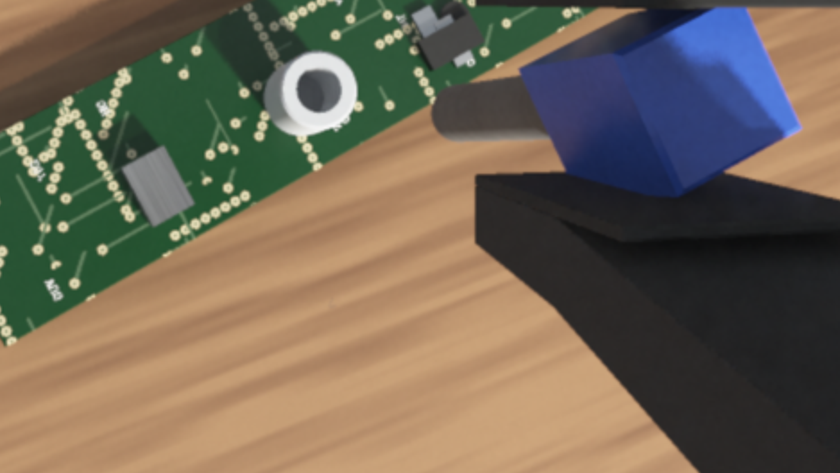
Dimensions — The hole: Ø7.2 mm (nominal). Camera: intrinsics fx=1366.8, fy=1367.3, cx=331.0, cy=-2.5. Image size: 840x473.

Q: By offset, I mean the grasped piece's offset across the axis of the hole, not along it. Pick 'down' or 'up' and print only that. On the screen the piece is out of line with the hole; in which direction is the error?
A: down

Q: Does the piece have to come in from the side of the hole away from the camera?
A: Yes

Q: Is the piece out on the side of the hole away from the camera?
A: Yes

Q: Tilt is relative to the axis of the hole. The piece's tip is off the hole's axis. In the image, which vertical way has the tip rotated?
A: Up
